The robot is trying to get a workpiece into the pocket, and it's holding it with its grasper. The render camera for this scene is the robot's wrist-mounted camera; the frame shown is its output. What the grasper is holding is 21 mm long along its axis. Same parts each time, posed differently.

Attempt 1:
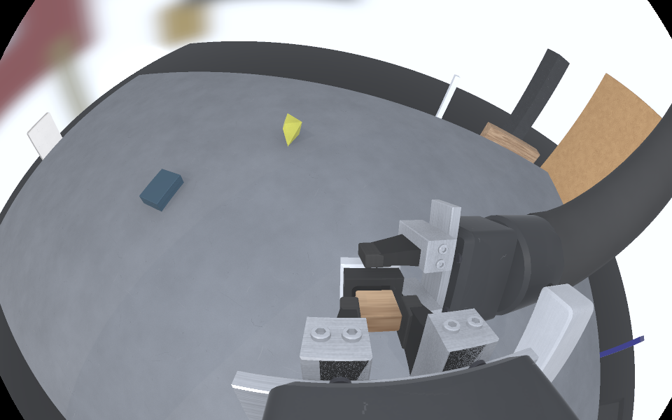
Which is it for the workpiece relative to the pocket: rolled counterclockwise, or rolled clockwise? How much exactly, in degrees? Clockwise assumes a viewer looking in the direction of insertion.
0 degrees
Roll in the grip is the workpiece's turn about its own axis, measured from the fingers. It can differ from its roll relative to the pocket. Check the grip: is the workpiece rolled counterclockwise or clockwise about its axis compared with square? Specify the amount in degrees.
0 degrees
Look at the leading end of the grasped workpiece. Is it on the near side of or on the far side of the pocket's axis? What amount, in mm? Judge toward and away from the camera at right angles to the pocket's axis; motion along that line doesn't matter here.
0.0 mm
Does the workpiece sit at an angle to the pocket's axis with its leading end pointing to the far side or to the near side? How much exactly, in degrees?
0 degrees

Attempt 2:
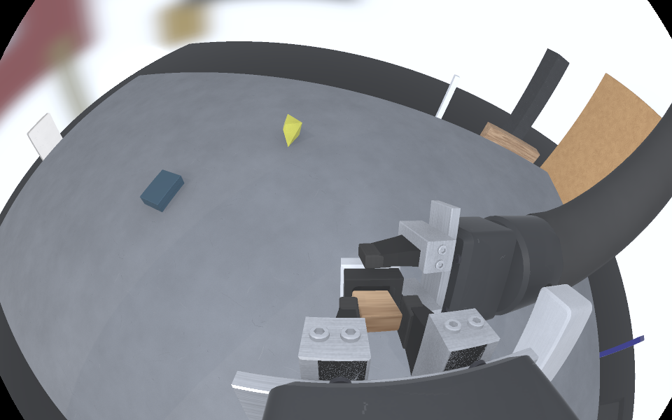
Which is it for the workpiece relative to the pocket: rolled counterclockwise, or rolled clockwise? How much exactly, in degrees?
5 degrees clockwise
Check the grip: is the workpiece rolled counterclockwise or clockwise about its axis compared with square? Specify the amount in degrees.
5 degrees clockwise
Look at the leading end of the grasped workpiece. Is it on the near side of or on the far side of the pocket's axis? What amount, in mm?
1.2 mm to the near side

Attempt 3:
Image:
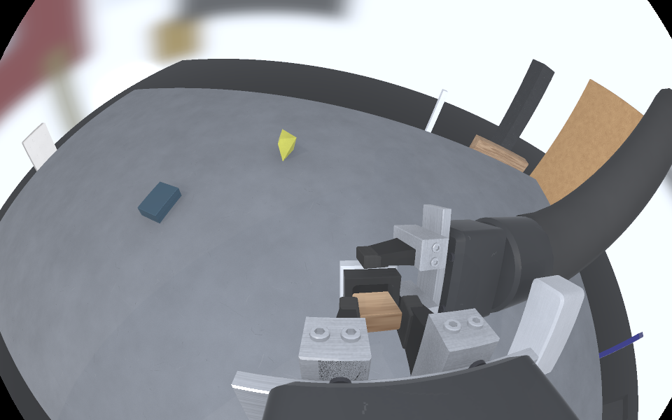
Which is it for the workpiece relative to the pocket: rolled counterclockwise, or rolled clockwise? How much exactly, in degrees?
1 degree clockwise
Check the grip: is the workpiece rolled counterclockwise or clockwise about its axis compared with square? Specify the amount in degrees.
0 degrees
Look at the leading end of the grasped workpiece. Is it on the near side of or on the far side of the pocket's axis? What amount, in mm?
1.6 mm to the near side

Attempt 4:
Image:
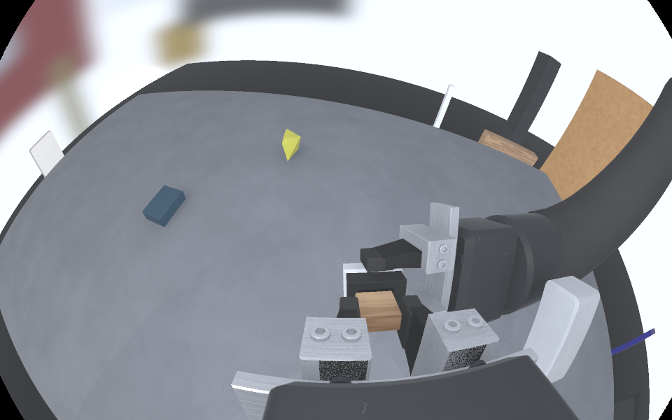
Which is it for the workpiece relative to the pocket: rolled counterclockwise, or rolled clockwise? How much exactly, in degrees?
0 degrees
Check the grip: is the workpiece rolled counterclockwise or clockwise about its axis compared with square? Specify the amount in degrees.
2 degrees counterclockwise
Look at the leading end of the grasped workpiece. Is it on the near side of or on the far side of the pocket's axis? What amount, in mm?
1.0 mm to the near side
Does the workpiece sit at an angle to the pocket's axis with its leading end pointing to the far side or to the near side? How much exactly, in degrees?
0 degrees

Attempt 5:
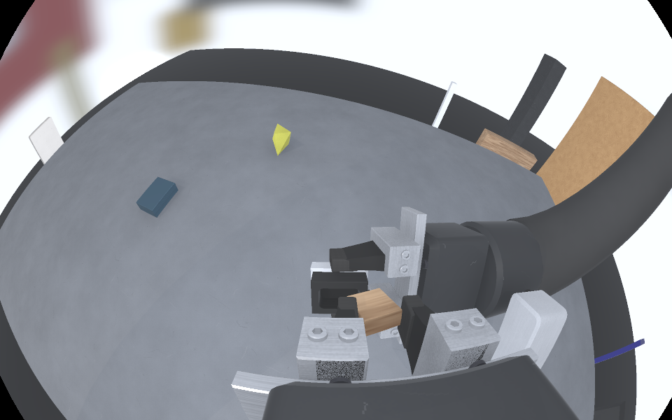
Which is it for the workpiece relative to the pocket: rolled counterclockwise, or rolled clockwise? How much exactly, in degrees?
5 degrees counterclockwise
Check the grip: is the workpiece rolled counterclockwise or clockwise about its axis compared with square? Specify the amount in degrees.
5 degrees counterclockwise
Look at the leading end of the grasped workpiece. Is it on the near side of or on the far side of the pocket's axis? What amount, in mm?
3.4 mm to the near side
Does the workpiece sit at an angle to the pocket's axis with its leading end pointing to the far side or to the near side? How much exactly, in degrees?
2 degrees to the near side

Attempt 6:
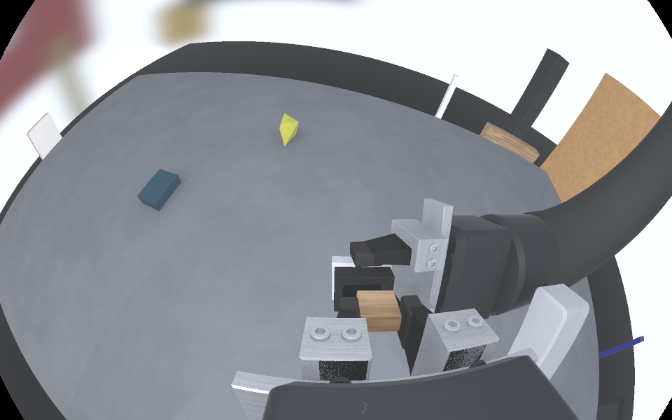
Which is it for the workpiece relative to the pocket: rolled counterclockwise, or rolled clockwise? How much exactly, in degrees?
0 degrees
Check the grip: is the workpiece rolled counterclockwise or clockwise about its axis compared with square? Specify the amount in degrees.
0 degrees
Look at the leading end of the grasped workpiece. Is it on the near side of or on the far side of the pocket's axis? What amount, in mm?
1.6 mm to the far side
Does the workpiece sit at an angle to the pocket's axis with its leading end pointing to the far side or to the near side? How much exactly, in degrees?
1 degree to the far side

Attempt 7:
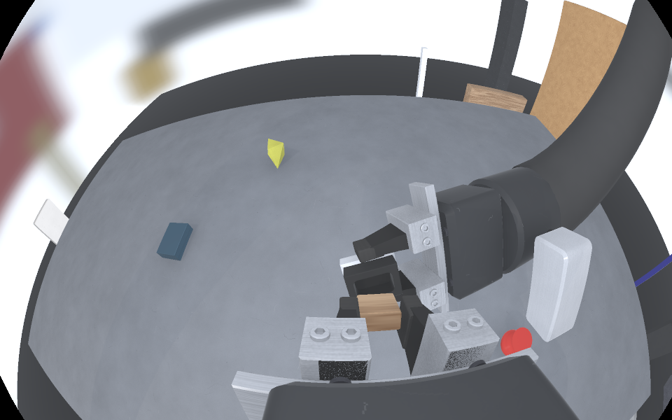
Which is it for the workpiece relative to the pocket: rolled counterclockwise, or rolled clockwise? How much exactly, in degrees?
13 degrees clockwise
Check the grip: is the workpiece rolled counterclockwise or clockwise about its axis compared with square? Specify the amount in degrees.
4 degrees counterclockwise
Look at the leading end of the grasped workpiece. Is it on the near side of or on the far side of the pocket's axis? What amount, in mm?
0.7 mm to the far side
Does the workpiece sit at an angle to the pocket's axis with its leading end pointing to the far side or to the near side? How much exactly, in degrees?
10 degrees to the far side

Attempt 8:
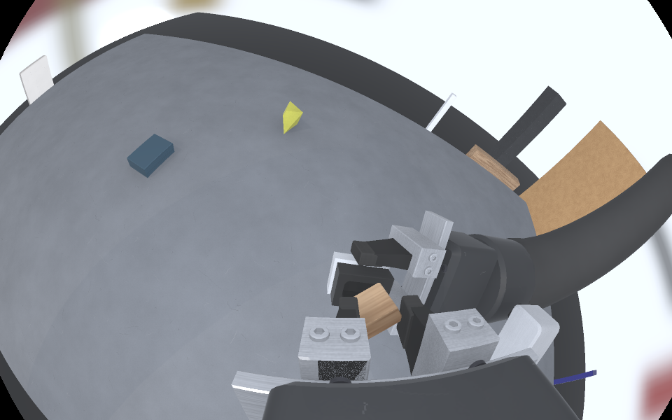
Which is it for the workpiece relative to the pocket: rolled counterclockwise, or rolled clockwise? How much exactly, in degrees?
39 degrees counterclockwise
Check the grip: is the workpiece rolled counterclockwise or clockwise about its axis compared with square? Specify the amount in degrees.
28 degrees counterclockwise
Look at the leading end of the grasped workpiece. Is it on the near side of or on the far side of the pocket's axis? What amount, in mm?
2.3 mm to the near side
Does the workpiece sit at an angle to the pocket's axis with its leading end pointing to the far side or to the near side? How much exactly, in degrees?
4 degrees to the near side
